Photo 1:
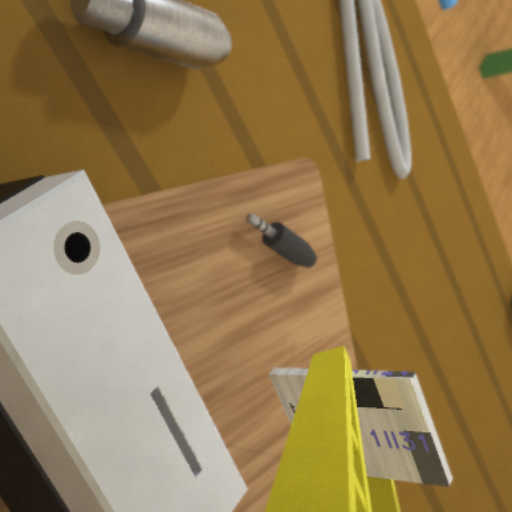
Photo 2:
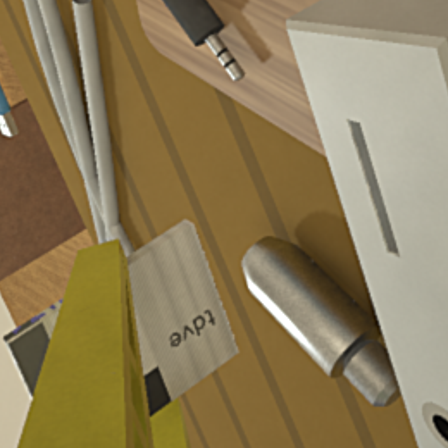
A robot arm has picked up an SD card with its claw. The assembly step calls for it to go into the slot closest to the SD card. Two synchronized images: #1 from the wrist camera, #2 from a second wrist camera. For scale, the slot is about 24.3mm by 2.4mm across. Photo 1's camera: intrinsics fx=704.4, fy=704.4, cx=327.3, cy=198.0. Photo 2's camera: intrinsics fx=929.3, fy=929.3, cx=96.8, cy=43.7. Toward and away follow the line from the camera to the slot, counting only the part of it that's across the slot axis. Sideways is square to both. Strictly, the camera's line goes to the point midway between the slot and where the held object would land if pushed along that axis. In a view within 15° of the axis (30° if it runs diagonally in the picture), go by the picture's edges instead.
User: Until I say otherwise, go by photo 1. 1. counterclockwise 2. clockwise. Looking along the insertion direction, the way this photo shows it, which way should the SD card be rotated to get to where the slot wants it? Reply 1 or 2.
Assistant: 1
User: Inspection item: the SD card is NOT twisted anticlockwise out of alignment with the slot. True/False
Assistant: True
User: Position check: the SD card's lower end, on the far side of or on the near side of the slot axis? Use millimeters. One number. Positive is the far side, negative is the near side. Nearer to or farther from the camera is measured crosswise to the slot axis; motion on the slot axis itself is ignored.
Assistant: 2.3
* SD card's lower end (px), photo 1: (291, 419)
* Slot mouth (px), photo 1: (177, 433)
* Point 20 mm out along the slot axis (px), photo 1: (245, 441)
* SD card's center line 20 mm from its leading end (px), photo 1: (375, 426)
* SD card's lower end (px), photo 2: (213, 286)
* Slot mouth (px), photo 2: (373, 189)
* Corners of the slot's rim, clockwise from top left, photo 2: (348, 120), (359, 123), (399, 256), (387, 251)
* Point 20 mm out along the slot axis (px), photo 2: (279, 254)
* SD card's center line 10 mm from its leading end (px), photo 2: (161, 322)
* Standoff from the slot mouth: 29.6 mm
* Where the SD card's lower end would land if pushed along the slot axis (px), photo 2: (353, 191)
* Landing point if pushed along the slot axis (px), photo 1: (188, 409)
